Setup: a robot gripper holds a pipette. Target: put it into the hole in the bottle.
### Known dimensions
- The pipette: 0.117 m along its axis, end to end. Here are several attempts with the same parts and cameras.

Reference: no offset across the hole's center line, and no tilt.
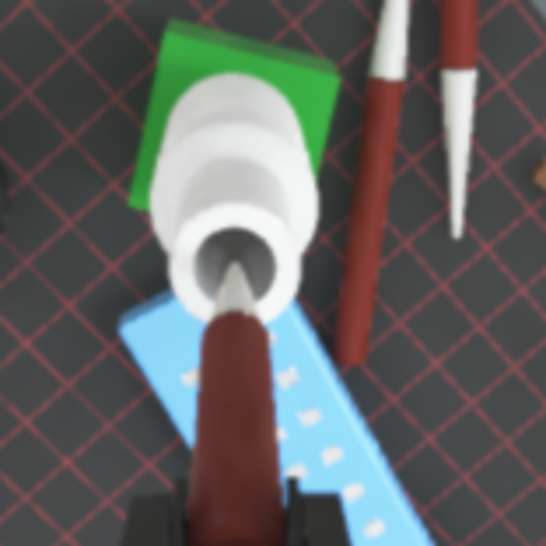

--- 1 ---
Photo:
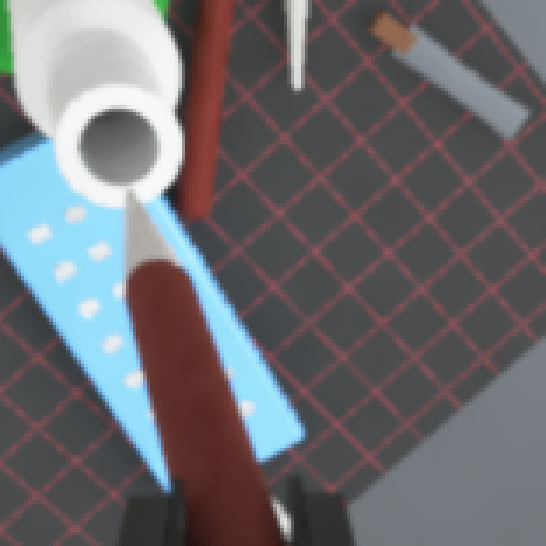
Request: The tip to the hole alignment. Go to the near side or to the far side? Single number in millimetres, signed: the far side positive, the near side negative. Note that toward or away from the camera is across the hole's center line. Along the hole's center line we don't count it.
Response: -2
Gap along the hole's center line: 20 mm

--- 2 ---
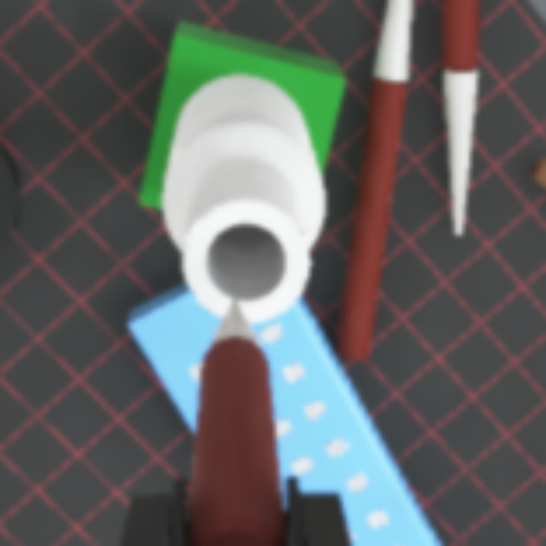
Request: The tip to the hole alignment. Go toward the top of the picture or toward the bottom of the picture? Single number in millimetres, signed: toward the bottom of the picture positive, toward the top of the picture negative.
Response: -4
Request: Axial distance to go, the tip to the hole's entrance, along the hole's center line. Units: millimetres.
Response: Hard to tell from nearly end-on: about 0 to 17 mm. A look from the side would help.

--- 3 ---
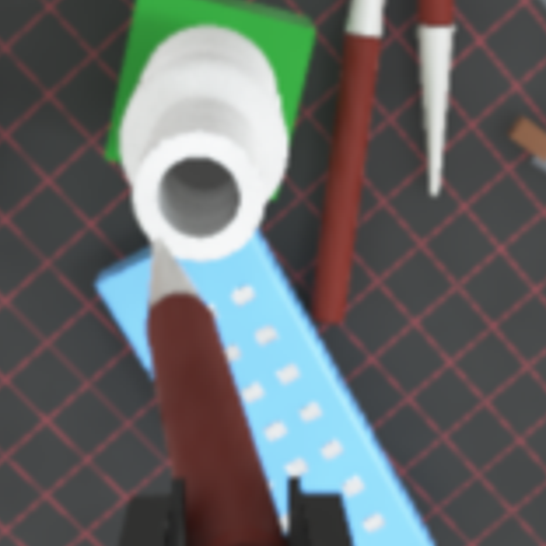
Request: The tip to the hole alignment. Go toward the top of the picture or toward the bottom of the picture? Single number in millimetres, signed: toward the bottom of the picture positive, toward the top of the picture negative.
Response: -6
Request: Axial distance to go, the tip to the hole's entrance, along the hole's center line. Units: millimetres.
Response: Hard to tell from nearly end-on: about 0 to 13 mm. A look from the side would help.

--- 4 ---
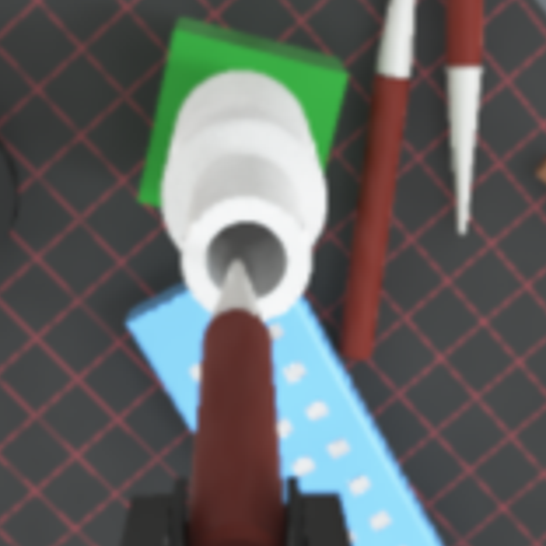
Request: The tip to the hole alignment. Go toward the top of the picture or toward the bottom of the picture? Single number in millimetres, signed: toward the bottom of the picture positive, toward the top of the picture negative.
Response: 0
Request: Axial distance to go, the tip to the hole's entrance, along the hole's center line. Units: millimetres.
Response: Hard to tell from nearly end-on: about 0 to 12 mm. A look from the side would help.

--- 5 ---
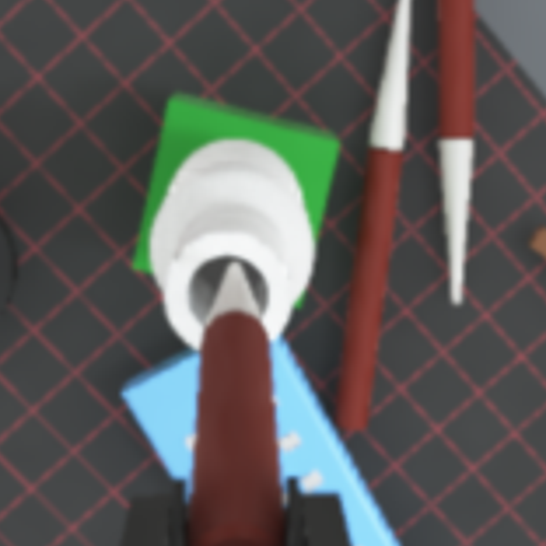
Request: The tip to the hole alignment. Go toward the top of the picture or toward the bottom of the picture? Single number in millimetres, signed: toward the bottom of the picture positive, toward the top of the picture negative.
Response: 5
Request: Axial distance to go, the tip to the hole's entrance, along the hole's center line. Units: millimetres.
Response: Hard to tell from nearly end-on: about 0 to 12 mm. A look from the side would help.

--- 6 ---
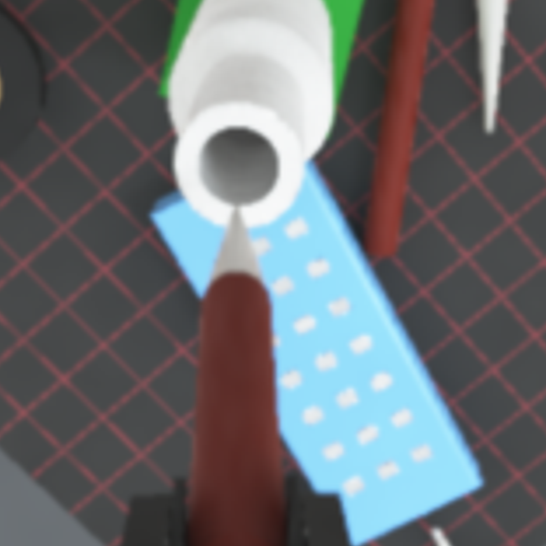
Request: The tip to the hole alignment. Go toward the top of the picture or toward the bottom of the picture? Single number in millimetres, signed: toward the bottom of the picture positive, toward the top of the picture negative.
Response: -4
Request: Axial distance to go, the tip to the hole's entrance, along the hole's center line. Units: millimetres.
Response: Hard to tell from nearly end-on: about 0 to 18 mm. A look from the side would help.
